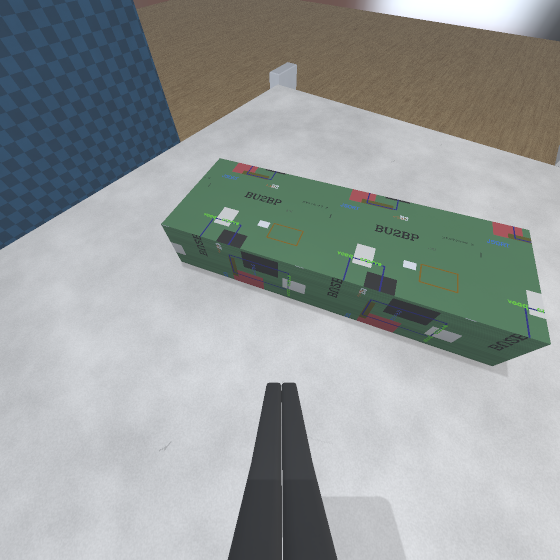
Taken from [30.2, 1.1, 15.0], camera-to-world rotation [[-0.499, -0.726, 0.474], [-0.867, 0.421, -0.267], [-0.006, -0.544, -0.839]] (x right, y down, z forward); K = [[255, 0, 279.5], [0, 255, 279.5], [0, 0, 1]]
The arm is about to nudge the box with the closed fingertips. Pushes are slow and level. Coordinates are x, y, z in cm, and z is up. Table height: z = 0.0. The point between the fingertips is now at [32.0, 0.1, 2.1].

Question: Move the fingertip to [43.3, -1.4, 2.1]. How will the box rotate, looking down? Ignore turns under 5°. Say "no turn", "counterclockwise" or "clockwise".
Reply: clockwise

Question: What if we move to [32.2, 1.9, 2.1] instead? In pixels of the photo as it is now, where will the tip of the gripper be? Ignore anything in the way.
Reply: [244, 411]
